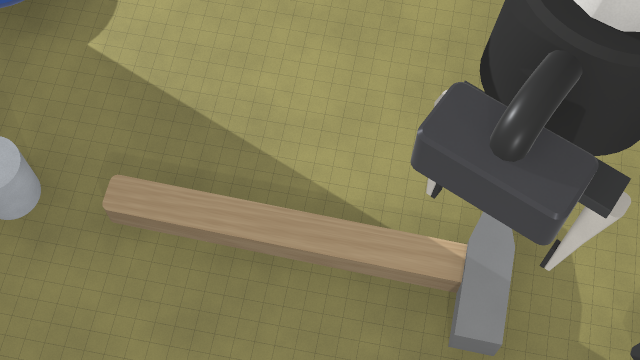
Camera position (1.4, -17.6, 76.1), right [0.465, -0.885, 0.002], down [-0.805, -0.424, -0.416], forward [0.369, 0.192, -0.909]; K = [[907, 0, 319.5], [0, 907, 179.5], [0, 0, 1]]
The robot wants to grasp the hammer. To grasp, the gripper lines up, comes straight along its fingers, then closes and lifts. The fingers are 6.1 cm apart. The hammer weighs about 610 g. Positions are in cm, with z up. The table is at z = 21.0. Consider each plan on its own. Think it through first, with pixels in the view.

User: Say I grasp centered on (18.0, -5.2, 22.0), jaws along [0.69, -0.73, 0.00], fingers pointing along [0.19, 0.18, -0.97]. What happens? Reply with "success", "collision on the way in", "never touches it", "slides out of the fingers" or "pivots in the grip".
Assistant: Open fingertips: (220, 253) and (313, 228)
Their height above the table: 1.0 cm
Way in: a finger hits the hammer at (319, 230).
Answer: collision on the way in

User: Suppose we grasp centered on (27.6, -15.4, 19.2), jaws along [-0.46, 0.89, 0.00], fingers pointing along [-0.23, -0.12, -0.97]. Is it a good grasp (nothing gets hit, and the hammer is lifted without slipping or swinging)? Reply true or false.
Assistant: Open fingertips: (423, 203) and (512, 204)
Their height above the table: -1.8 cm
Way in: a finger hits the table at (422, 182).
Answer: false
